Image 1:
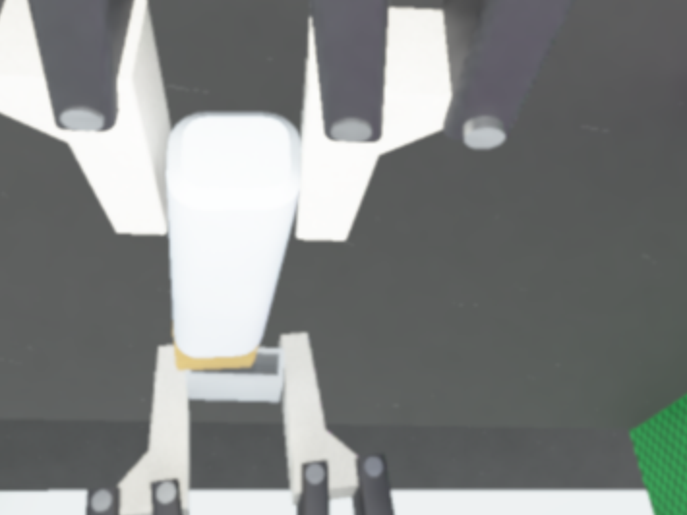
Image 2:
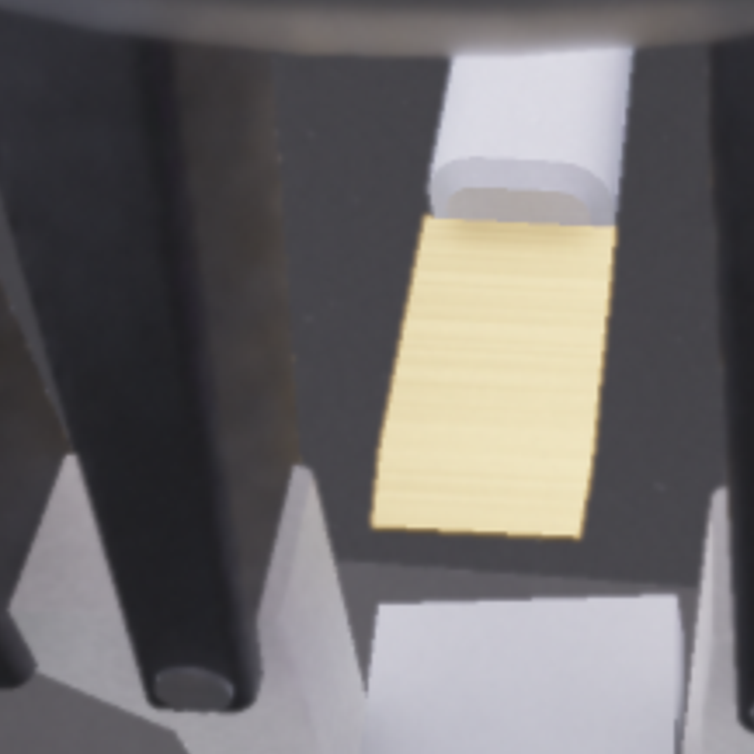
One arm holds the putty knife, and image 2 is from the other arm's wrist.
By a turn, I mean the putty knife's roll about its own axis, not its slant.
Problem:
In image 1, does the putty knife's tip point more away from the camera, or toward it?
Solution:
away
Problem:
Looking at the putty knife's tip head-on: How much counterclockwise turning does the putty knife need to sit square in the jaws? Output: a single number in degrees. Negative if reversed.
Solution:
5
